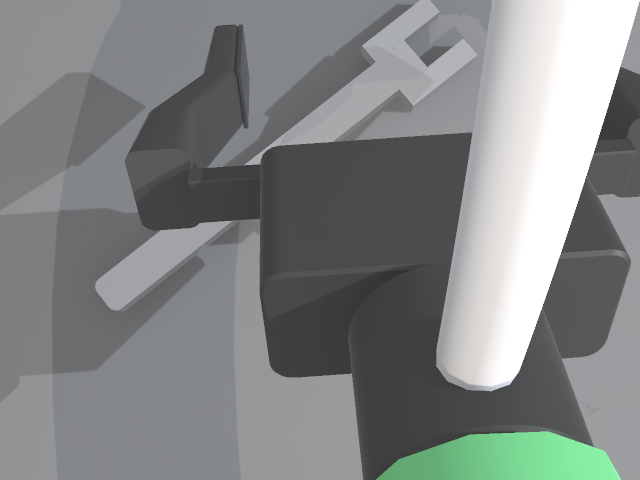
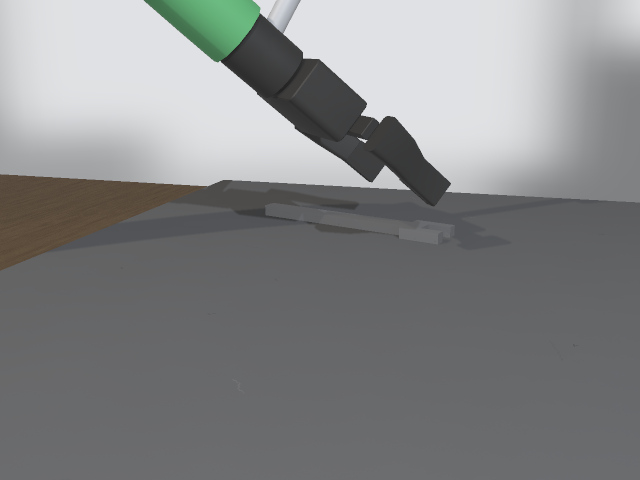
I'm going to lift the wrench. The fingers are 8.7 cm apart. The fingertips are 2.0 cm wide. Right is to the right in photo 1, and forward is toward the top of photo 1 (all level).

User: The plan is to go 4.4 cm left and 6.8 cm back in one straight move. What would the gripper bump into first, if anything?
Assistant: Nothing
